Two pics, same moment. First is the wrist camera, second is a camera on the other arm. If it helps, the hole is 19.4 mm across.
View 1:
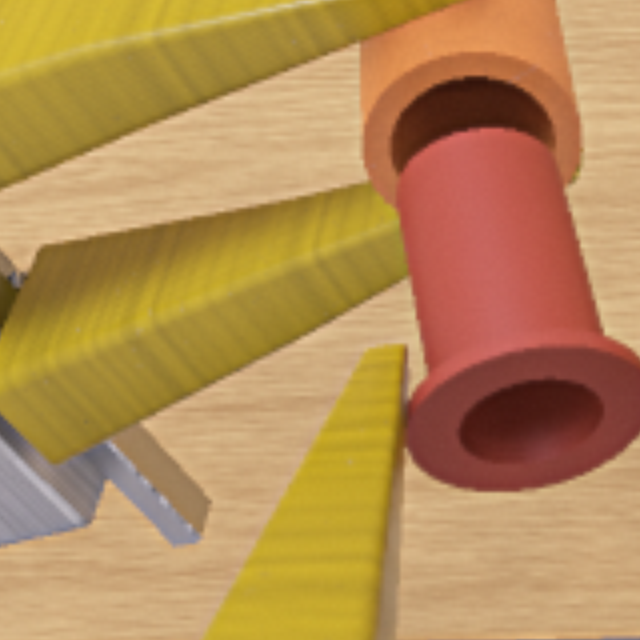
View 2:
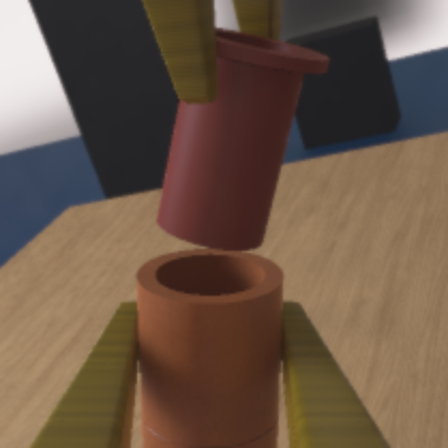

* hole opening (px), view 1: (473, 146)
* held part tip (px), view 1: (478, 187)
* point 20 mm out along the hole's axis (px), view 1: (485, 254)
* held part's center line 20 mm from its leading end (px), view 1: (509, 326)
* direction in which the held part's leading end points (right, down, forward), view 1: [-0.18, -0.76, 0.62]
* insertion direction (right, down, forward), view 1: [-0.09, -0.64, 0.76]
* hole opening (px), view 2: (210, 273)
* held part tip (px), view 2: (210, 230)
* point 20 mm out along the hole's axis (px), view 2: (210, 163)
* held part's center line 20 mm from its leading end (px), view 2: (235, 117)
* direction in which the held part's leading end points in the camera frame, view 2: [-0.21, 0.92, 0.34]
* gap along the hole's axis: 8.1 mm
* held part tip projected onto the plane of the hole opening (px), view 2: (210, 273)
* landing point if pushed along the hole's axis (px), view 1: (473, 146)
